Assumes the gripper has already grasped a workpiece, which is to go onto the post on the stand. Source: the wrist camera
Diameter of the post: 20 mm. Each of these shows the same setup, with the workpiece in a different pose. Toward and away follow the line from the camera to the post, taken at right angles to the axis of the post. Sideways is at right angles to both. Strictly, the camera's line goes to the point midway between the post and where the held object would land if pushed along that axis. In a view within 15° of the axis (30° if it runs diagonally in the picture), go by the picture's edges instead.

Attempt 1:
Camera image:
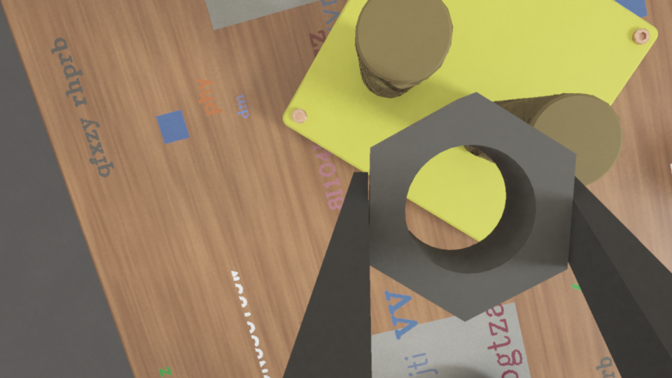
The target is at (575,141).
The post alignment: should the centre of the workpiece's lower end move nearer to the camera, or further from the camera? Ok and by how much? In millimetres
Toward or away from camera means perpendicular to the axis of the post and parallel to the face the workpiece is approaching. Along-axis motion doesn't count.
Further, 20.9 mm

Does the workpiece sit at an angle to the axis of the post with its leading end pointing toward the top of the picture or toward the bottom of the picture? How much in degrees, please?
Down, 2°
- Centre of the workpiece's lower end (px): (451,197)
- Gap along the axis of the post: 7.3 mm

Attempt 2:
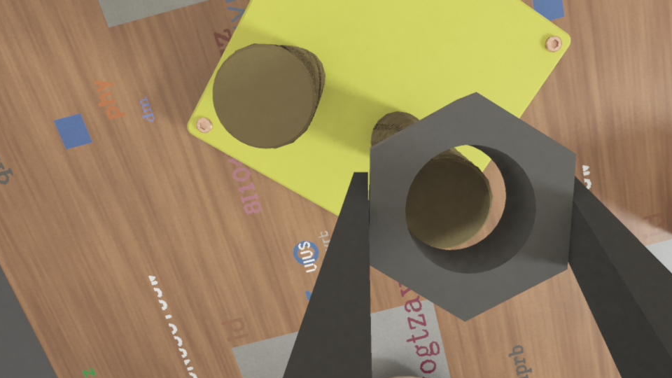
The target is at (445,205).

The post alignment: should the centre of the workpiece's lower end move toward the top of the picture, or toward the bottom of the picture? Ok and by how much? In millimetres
Down, 2.6 mm

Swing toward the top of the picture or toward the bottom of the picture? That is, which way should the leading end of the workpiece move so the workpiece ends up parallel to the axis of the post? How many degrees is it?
Up, 9°

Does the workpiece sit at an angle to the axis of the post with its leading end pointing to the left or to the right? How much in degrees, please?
Right, 3°
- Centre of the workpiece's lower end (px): (451,197)
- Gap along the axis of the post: 3.1 mm

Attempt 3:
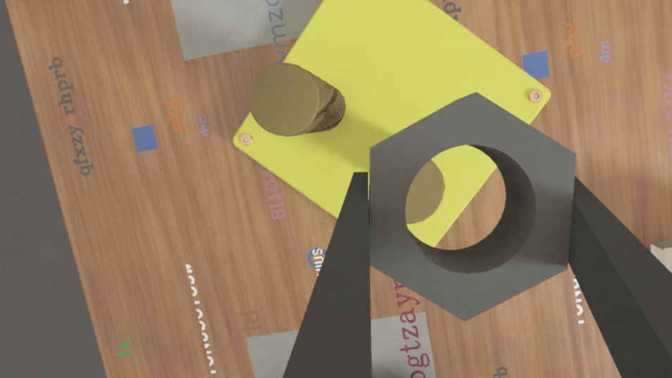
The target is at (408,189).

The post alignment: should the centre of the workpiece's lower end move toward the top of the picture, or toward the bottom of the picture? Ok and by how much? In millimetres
Down, 3.6 mm

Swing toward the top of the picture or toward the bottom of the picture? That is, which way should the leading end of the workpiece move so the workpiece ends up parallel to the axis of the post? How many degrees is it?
Up, 2°

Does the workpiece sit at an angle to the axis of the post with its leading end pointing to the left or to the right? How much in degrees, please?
Left, 3°
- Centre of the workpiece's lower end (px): (451,197)

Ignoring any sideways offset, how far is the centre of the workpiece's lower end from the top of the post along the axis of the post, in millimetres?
Unclear when looking along the axis: about 31 to 45 mm. A side view would settle it.

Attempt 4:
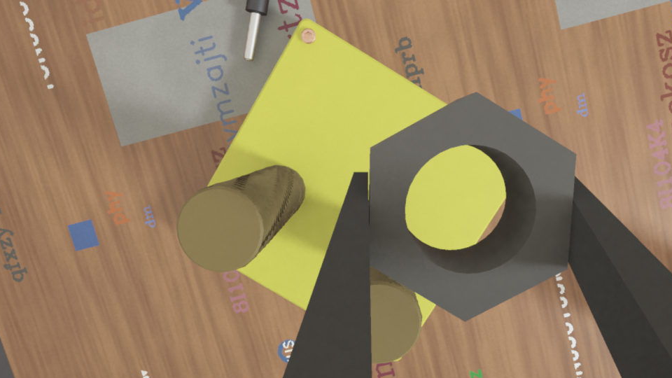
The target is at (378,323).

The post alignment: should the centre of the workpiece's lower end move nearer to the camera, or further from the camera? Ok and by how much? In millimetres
Further, 23.1 mm

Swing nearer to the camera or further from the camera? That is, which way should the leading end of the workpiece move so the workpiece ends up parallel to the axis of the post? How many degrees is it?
0°

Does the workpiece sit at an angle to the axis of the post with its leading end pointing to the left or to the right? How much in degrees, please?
0°
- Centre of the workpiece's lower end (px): (451,197)
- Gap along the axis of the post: 10.9 mm

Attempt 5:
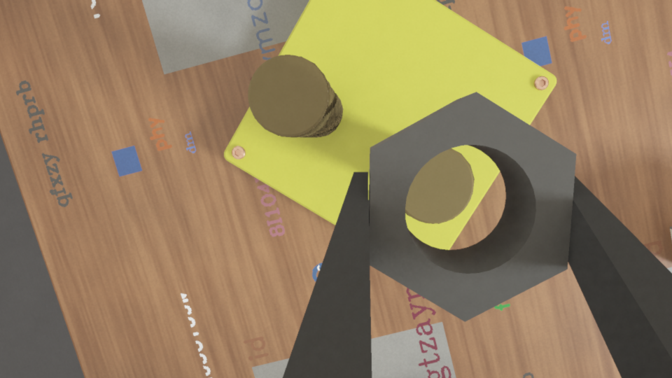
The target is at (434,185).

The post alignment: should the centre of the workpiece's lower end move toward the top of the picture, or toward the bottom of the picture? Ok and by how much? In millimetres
0.0 mm

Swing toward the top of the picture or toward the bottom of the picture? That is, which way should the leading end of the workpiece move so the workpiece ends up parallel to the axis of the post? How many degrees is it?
0°

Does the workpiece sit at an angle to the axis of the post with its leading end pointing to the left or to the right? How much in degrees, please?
0°
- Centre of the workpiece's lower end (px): (451,197)

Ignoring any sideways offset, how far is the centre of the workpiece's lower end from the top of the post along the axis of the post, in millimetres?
Unclear when looking along the axis: about 19 to 32 mm. A side view would settle it.

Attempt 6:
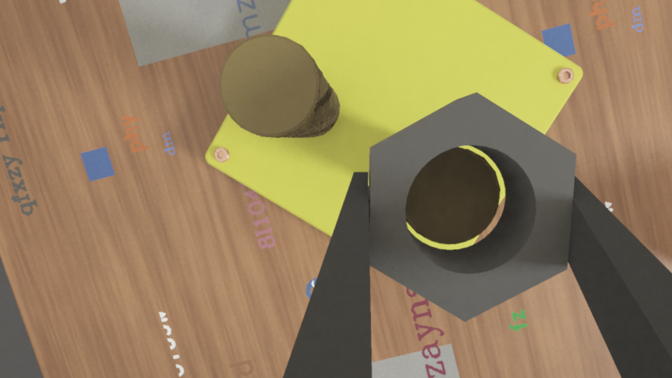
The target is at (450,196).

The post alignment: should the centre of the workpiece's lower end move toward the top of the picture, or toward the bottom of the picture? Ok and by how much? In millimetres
0.0 mm

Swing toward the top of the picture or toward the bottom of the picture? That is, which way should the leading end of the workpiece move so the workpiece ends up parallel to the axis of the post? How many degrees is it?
0°

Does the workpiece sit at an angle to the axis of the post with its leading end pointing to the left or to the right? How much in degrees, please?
0°
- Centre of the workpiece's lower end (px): (451,197)

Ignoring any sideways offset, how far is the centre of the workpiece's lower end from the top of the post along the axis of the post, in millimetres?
Unclear when looking along the axis: about 0 to 7 mm. A side view would settle it.

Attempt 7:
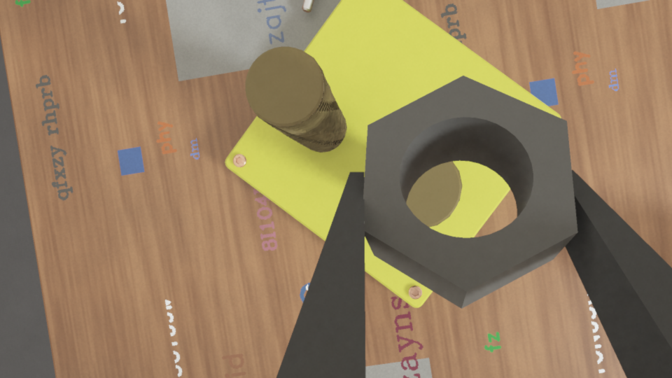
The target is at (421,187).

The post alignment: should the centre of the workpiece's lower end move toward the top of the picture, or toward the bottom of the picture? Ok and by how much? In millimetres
Up, 4.6 mm

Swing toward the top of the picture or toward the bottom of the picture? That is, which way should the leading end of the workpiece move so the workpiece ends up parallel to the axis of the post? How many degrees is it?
Up, 21°

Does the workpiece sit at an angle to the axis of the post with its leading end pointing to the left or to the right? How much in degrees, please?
Right, 6°
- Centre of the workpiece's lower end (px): (460,210)

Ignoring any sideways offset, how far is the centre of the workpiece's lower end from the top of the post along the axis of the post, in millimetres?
Unclear when looking along the axis: about 18 to 31 mm. A side view would settle it.

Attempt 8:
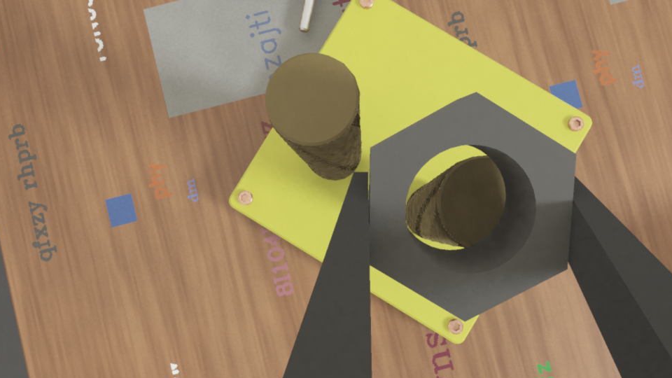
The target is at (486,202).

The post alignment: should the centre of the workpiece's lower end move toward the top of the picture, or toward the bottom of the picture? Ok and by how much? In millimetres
Down, 0.9 mm

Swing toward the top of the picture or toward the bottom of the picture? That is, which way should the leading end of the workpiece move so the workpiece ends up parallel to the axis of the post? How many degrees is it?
Down, 10°
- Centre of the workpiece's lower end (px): (451,197)

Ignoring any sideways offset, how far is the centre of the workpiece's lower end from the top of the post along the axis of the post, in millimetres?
Unclear when looking along the axis: about 0 to 10 mm. A side view would settle it.
